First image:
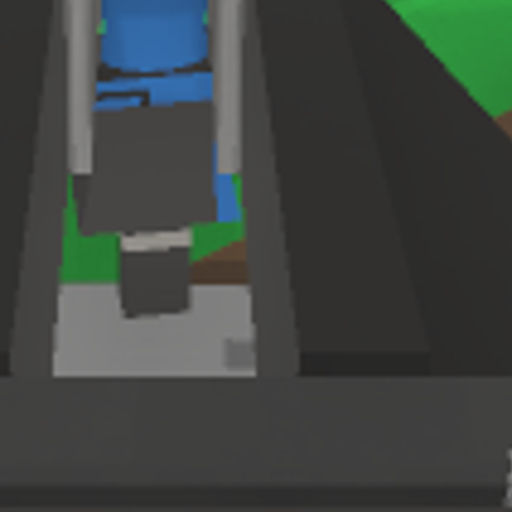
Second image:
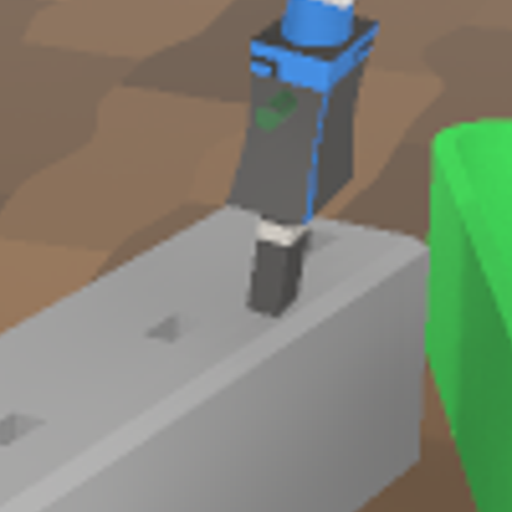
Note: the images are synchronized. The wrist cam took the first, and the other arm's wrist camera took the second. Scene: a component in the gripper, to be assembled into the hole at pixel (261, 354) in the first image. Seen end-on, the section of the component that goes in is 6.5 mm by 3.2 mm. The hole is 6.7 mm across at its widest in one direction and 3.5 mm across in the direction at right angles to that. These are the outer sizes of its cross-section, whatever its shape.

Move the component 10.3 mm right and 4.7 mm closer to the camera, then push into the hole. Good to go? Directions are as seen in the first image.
No. Swing the component's top 8° closer to the camera, pivoting on its bottom. Twist it 9° clockwise, as seen from its top. Then make that move, and slide it straight in.
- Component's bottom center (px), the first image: (154, 304)
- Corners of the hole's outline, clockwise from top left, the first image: (224, 339), (295, 340), (298, 371), (226, 370)
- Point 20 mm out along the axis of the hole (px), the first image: (271, 191)
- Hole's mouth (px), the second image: (174, 327)
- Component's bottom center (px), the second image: (272, 303)
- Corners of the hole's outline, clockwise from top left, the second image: (141, 334), (176, 313), (207, 320), (172, 341)
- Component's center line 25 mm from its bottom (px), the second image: (311, 58)
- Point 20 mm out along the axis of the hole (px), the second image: (175, 124)
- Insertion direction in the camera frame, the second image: [-0.04, 0.87, 0.48]
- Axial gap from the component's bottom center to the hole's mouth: 0.4 mm
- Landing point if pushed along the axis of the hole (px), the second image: (272, 306)
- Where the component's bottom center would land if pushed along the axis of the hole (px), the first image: (154, 307)

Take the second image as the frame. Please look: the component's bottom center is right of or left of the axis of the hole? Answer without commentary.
Right

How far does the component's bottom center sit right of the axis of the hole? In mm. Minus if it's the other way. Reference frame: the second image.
+9.5

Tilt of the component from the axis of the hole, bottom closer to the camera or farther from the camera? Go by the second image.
Farther

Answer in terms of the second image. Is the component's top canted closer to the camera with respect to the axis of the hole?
Yes
